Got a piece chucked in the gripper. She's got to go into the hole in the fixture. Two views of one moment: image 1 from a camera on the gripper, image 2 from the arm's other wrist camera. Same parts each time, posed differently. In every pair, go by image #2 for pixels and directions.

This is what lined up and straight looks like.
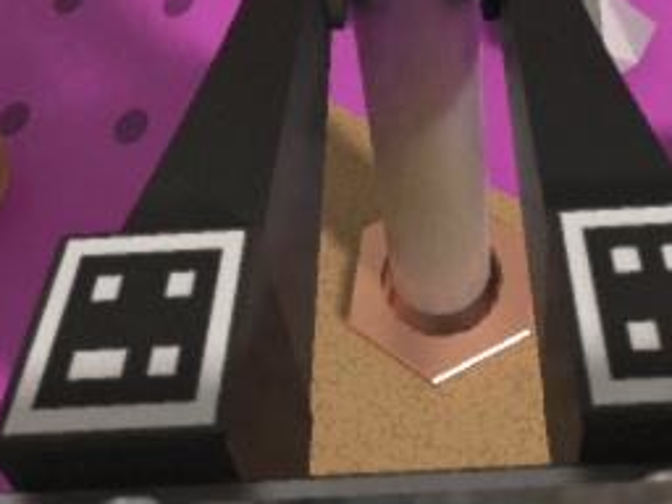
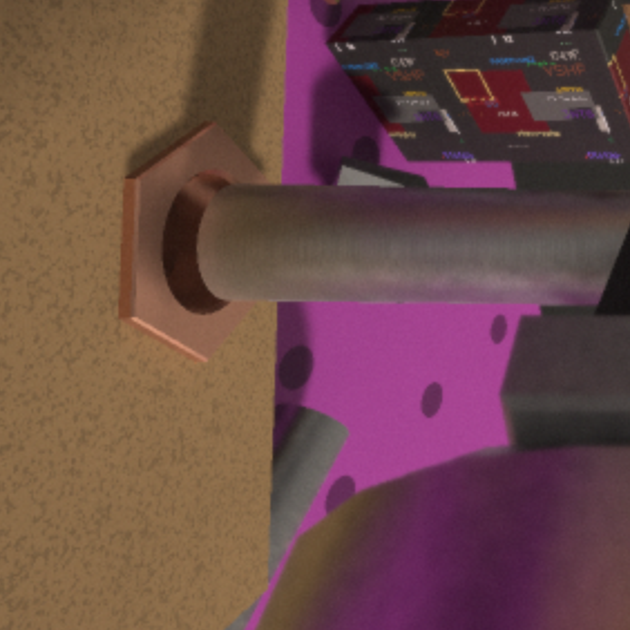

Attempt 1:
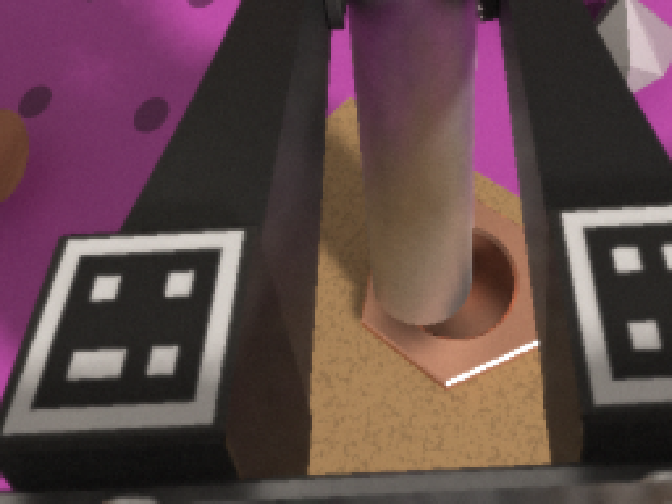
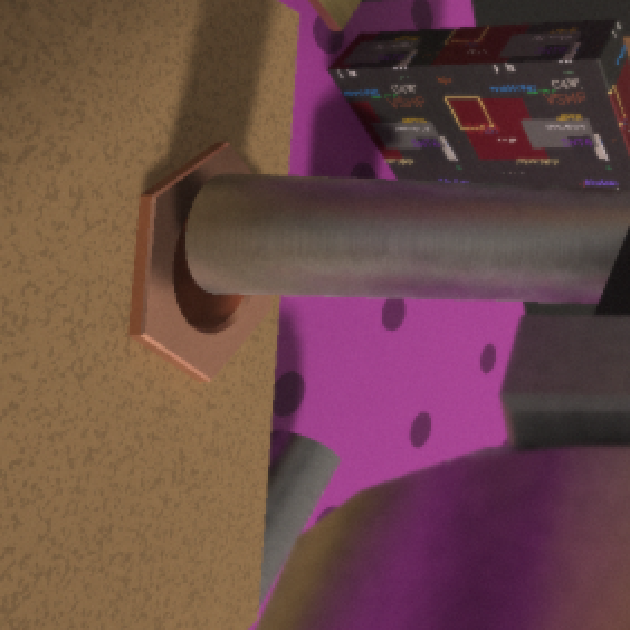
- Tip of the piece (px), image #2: (222, 232)
